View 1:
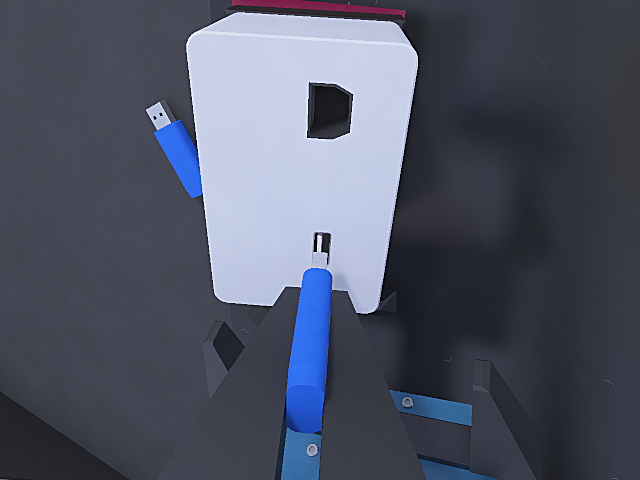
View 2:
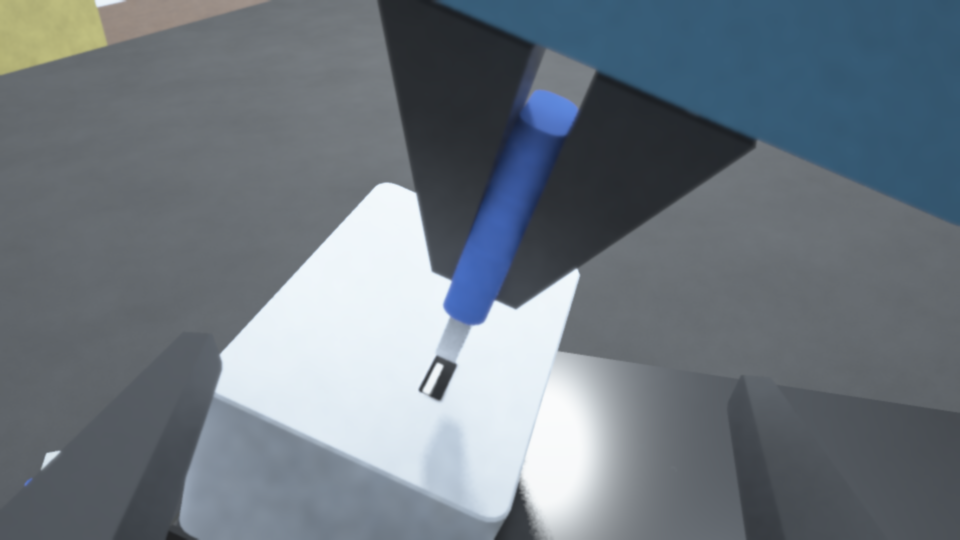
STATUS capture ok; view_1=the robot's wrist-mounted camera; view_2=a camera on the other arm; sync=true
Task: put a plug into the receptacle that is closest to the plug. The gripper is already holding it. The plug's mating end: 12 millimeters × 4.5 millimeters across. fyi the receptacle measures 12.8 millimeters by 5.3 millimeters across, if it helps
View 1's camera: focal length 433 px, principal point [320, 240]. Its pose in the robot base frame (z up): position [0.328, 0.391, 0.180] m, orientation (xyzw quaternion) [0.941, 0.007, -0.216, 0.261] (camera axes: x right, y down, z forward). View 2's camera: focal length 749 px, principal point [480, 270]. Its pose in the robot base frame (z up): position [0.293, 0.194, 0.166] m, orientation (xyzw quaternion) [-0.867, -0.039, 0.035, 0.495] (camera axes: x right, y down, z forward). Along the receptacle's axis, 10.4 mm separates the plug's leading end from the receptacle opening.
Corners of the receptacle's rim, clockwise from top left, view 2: [436, 354], [458, 364], [440, 402], [416, 391]
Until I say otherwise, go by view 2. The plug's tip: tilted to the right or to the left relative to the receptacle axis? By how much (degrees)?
0.1 degrees left
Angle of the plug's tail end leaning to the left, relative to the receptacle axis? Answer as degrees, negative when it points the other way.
-0.1
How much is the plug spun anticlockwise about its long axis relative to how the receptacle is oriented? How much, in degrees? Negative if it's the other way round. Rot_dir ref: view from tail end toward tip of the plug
0.0
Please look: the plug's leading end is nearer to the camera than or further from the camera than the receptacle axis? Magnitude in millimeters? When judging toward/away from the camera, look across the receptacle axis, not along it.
0 mm
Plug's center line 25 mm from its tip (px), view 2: [494, 243]
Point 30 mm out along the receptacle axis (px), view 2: [484, 266]
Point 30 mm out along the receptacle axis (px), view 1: [315, 309]
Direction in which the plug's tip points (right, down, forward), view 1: [0.06, -0.55, 0.83]
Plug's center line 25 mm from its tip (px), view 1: [313, 322]
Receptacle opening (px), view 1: [321, 249]
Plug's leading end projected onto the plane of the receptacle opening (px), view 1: [321, 248]
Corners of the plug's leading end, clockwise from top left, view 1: [313, 251], [327, 252], [325, 282], [311, 281]
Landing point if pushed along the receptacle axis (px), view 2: [438, 377]
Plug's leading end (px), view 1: [319, 267]
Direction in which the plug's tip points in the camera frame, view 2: [-0.32, 0.77, 0.56]
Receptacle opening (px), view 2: [438, 377]
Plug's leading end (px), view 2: [453, 341]
